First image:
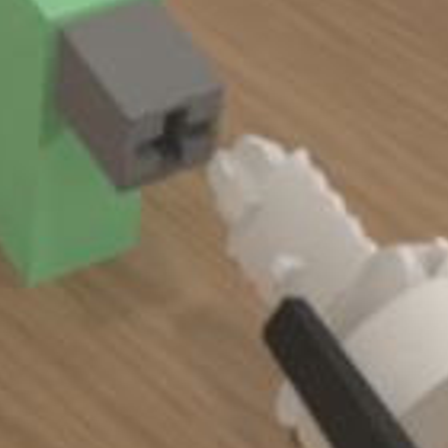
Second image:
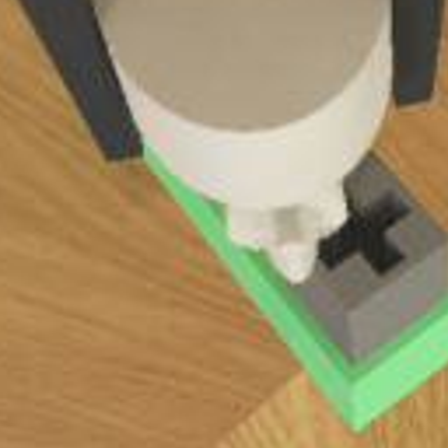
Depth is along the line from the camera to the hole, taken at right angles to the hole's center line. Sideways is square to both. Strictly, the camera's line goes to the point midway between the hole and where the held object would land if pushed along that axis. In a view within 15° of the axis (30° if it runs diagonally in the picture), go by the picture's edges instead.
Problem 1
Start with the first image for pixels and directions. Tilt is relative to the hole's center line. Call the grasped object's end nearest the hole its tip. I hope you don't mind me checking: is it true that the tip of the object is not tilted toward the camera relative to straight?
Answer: No
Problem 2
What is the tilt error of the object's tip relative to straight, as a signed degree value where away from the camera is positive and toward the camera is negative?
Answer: -2°
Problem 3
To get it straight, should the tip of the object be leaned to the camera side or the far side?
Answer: Lean it 2° to the far side.
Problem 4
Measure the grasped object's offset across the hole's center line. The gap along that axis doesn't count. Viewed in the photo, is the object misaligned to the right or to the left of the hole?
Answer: Right
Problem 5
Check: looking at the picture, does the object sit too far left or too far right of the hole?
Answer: Too far right
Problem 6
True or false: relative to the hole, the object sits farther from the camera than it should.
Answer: True
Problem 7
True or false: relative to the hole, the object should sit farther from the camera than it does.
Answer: False
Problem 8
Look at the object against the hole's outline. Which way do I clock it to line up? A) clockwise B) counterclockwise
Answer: B
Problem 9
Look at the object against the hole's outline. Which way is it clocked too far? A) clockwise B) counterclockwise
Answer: A
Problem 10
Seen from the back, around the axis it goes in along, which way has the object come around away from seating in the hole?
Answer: Clockwise
